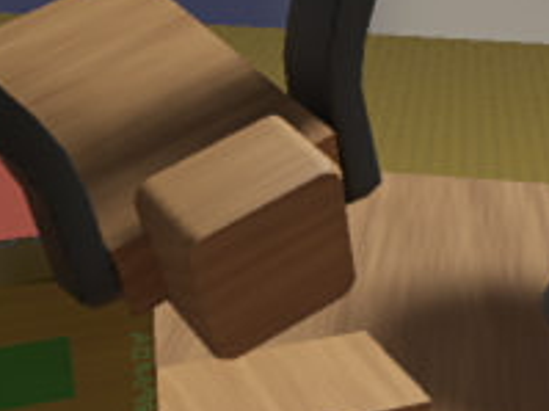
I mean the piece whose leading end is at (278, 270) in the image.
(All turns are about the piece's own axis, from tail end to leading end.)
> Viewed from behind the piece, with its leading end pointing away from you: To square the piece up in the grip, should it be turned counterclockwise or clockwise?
Counterclockwise
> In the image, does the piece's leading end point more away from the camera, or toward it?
Toward
